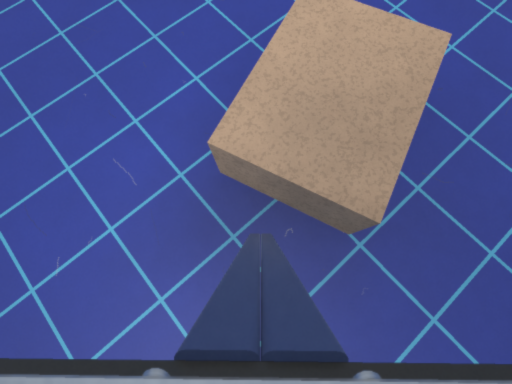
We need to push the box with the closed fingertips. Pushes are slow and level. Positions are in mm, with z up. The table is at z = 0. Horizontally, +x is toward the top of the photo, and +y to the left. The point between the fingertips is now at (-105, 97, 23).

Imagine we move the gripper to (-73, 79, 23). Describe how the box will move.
It slides along with almost no turn.

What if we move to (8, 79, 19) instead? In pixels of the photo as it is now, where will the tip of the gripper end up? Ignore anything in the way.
(290, 45)

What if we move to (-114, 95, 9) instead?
(264, 261)
